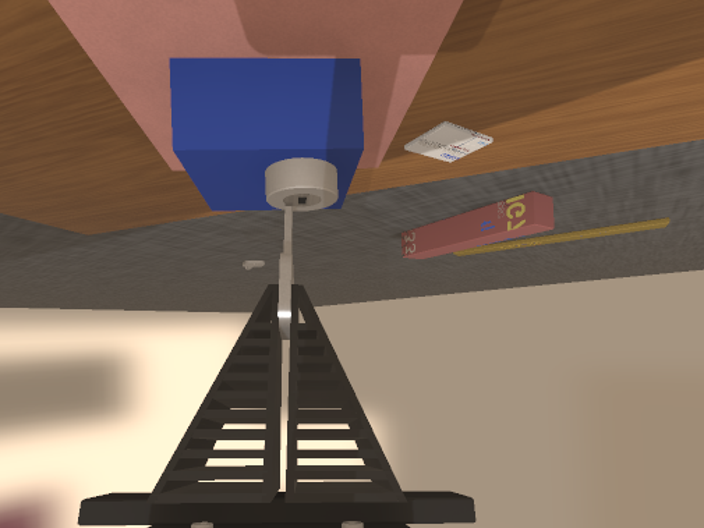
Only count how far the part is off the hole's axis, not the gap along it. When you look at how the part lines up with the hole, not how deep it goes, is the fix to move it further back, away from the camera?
No
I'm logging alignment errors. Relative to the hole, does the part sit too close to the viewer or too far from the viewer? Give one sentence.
It sits too far from the viewer.
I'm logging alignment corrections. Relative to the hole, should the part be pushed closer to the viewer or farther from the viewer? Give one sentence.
It should be pushed closer to the viewer.
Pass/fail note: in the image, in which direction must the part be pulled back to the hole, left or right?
Right
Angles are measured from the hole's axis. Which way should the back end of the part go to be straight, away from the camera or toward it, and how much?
Away from the camera, 16 degrees.
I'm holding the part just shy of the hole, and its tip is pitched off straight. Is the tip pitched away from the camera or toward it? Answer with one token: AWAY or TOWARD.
AWAY
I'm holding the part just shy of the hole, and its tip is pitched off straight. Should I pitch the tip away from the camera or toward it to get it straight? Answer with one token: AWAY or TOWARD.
TOWARD
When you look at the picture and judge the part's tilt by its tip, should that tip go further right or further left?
The tip should go further left.
